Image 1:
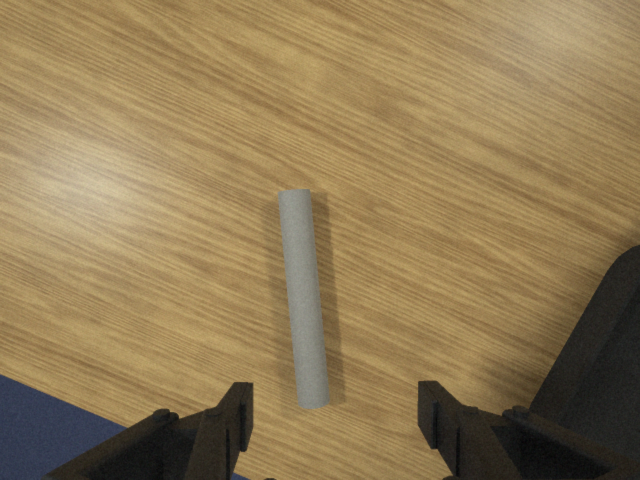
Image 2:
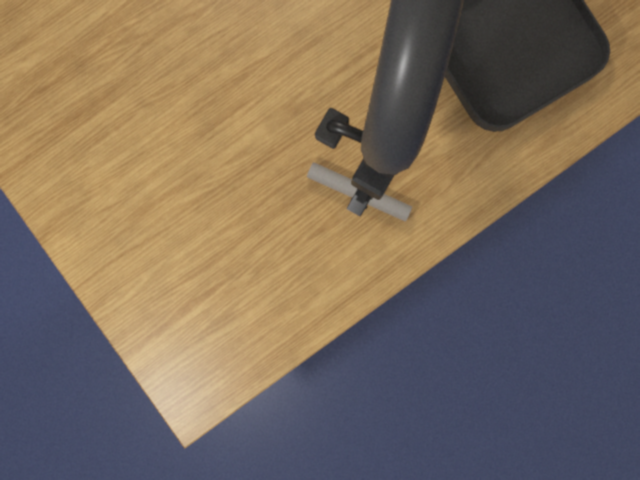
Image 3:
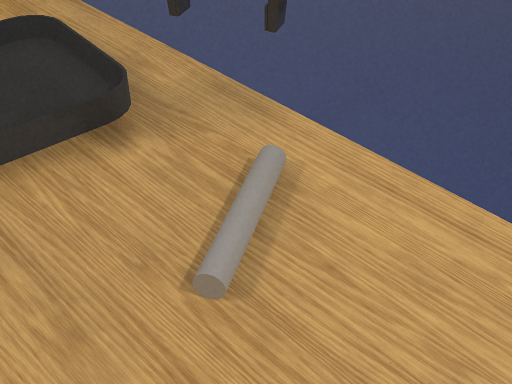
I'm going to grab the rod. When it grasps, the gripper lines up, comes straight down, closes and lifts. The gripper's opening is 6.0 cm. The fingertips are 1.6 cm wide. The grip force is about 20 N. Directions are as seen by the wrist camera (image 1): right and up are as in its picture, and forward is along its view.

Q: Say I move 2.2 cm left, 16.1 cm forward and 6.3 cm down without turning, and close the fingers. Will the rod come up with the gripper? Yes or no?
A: Yes

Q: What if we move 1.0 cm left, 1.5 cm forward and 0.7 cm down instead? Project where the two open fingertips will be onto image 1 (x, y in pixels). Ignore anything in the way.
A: (235, 406) and (384, 405)

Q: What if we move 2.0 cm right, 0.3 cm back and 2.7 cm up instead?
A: (307, 332) and (473, 331)

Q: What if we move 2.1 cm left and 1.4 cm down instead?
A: (195, 443) and (360, 442)

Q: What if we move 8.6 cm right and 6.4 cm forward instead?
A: (437, 353) and (549, 352)
